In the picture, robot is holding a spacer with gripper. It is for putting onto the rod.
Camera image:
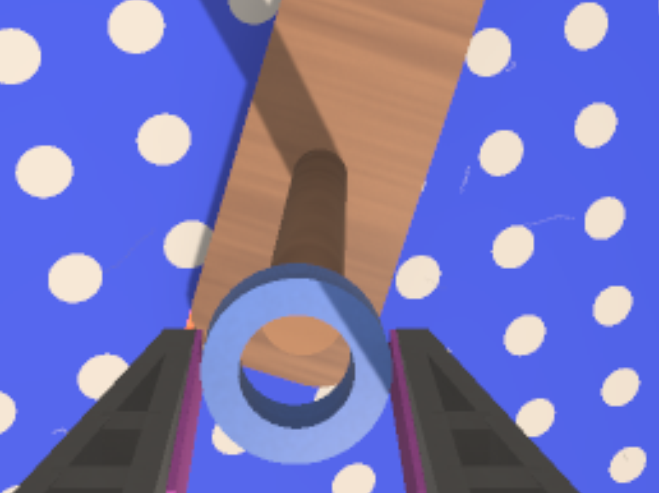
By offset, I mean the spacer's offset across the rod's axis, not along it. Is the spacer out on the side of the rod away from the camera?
No
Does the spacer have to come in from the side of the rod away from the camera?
No
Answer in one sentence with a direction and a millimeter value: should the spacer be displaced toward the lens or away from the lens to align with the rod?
It should be displaced 1.9 mm away from the lens.
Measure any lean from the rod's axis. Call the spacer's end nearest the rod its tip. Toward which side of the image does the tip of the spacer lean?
Left
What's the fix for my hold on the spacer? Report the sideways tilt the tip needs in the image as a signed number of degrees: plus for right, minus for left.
5°
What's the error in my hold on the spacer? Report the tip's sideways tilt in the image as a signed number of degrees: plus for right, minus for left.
-5°
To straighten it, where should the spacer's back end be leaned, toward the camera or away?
It should be leaned away from the camera.
